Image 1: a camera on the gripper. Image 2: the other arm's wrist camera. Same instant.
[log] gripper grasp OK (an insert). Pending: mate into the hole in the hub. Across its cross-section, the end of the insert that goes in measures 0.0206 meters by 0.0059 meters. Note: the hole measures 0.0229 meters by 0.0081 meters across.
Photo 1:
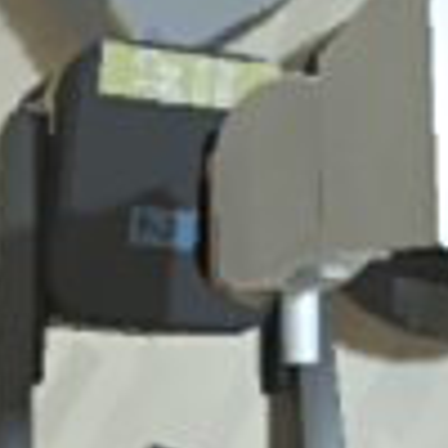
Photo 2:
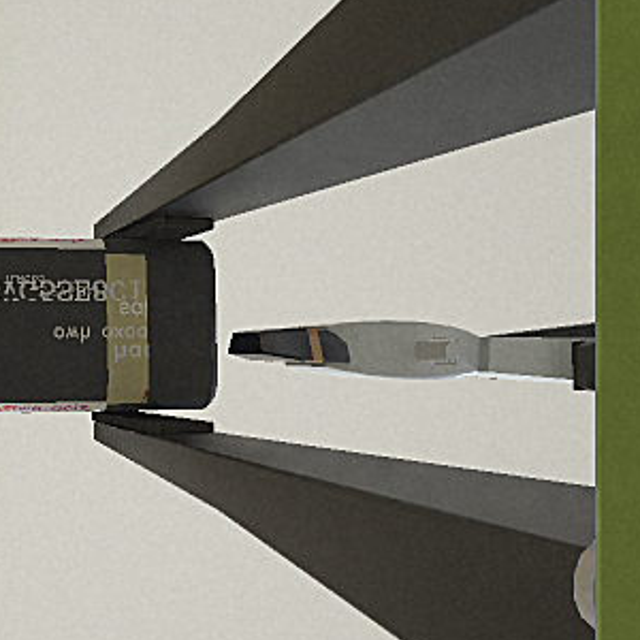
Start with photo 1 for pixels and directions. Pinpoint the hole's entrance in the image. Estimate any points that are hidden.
(228, 203)

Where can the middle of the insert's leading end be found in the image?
(212, 230)

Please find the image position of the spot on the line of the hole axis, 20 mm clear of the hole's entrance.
(274, 191)

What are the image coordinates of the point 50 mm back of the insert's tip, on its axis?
(374, 142)

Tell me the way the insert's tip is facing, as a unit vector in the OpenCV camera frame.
[-0.38, 0.22, 0.90]

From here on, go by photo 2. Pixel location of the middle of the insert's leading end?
(244, 343)

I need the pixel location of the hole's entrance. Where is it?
(191, 367)

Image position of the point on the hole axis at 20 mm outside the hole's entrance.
(295, 366)

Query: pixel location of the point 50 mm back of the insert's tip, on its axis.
(478, 355)

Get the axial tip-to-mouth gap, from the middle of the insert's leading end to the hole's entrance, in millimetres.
9 mm

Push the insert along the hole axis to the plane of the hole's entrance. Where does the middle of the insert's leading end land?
(198, 343)

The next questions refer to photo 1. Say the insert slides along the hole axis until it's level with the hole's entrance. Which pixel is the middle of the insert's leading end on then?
(193, 234)

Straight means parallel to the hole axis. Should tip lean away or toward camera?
away

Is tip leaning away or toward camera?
toward

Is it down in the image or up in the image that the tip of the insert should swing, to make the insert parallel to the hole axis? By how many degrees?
Up, 5.8°

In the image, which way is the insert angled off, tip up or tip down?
Tip down

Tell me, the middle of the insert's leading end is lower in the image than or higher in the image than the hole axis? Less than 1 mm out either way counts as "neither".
Lower

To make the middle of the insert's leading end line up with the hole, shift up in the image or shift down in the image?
Up

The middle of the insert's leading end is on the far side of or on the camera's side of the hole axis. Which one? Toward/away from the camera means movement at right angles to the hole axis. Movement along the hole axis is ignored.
Camera's side

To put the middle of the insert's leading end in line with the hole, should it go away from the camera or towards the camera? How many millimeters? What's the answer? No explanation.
Away, 5 mm

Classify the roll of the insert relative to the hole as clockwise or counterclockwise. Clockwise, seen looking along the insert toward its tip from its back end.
Counterclockwise

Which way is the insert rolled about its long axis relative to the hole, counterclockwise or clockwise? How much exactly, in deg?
Counterclockwise, 3.9°

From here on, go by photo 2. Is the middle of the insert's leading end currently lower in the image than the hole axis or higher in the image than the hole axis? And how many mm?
Higher, 4 mm
